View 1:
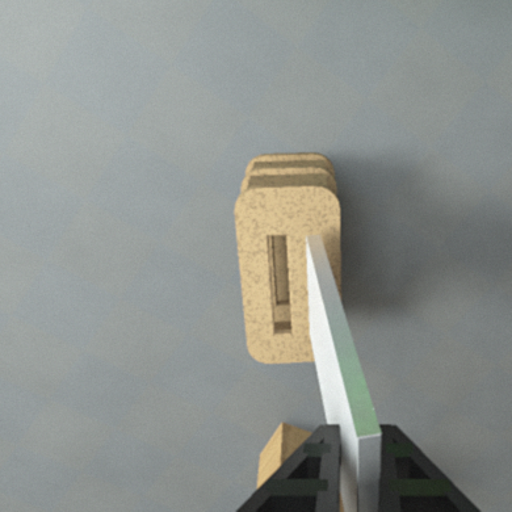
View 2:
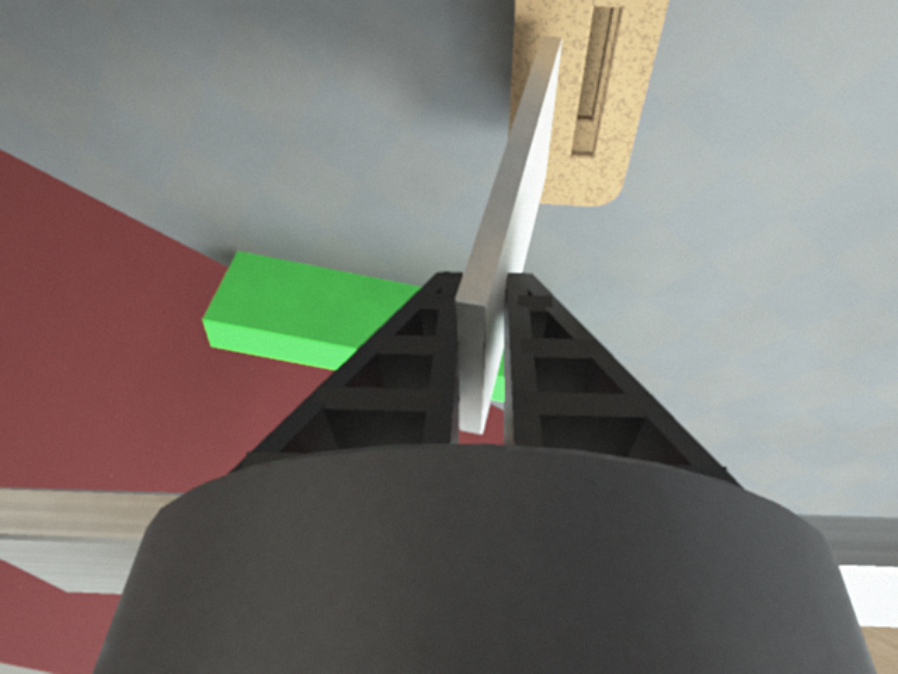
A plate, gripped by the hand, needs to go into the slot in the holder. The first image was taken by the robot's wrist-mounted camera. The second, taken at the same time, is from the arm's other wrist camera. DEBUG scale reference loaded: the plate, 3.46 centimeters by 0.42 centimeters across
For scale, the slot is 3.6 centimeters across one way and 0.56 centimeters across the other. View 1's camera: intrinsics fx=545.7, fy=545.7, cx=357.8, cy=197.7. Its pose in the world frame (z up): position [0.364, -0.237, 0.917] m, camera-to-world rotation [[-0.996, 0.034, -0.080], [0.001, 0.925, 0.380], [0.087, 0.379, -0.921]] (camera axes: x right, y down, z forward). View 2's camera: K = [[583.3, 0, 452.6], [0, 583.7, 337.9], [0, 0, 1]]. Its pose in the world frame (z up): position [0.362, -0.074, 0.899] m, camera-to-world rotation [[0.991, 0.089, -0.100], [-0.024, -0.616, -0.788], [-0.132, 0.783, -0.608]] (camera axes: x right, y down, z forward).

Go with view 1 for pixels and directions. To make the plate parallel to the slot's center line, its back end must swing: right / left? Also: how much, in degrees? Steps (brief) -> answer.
Leading end at (314, 285)
50 mm back along its center line: (343, 402)
If it were straight, that would be at (317, 404)
The difference has a component of 25.1 px right
At about 4.51 px/mm, that's 25.1 / 4.51 = 5.6 mm
Its back end leans asin(5.6 / 50) = 6° that way, so its leading end points left
Answer: left, 6°
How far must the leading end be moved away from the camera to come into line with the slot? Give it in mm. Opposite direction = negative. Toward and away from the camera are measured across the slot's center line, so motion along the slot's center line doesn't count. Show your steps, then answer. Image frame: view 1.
View 1: leading end at (314, 285), slot at (280, 287)
View 2: leading end at (544, 112), slot at (593, 90)
Let g be the gap along the axis, d the offset away from view 1's camera, and s the offset to the right in view 1
s ≈ 10.6 mm
In view 1 it looks -1.1 mm out along the axis: 0.52 g + 0.85 d - 0.05 s = -1.1
In view 2 it looks 3.5 mm out along the axis: 0.49 g - 0.85 d - 0.22 s = 3.5
Solving: g = 5.2 mm, d = -3.9 mm
Answer: 3.9
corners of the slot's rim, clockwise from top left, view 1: (267, 236), (286, 235), (292, 334), (274, 335)
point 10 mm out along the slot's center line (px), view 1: (279, 305)
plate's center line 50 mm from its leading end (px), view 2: (503, 259)
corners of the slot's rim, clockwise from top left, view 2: (593, 7), (621, 8), (592, 157), (570, 156)
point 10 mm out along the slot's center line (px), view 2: (593, 113)
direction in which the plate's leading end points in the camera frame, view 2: [0.24, -0.77, 0.60]
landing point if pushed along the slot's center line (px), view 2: (544, 100)
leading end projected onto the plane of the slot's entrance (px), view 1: (314, 276)
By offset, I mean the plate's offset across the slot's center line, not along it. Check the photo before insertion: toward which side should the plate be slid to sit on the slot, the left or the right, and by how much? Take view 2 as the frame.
The right, 11.1 mm
